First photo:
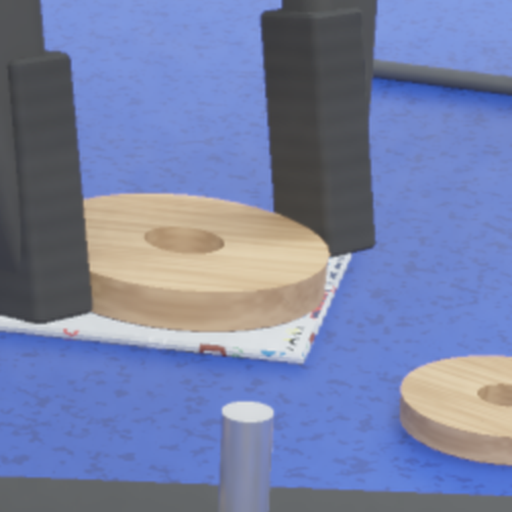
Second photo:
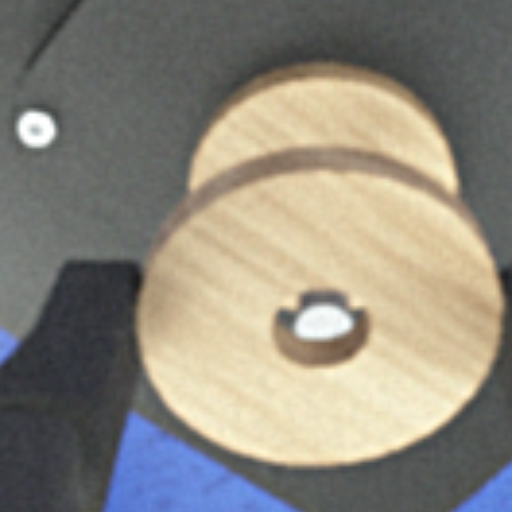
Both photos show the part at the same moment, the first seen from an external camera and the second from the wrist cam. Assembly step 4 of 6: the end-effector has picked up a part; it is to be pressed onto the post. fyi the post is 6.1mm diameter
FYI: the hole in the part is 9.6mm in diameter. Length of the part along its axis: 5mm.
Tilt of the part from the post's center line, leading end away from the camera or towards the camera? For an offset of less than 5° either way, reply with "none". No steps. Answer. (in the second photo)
none

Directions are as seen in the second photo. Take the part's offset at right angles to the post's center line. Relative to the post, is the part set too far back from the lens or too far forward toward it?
Too far forward toward the lens, 12.6 mm.

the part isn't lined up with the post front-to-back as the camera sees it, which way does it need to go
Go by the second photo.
back, away from the camera

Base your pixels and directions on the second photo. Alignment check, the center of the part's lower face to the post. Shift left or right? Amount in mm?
Right, 0.6 mm

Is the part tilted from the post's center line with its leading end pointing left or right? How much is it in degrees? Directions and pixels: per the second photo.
Left, 3°

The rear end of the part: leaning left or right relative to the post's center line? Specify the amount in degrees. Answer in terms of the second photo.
Right, 3°
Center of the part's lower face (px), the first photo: x=180, y=280
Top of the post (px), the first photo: x=247, y=411
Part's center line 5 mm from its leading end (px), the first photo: x=184, y=240
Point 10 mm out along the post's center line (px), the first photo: x=251, y=332
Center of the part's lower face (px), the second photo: x=318, y=298
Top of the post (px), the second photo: x=324, y=329
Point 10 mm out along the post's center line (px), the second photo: x=325, y=384
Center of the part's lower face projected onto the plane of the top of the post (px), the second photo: x=318, y=231
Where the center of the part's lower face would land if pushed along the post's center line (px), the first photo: x=177, y=378

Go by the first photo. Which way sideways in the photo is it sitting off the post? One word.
left

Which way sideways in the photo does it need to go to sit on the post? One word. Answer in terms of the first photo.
right
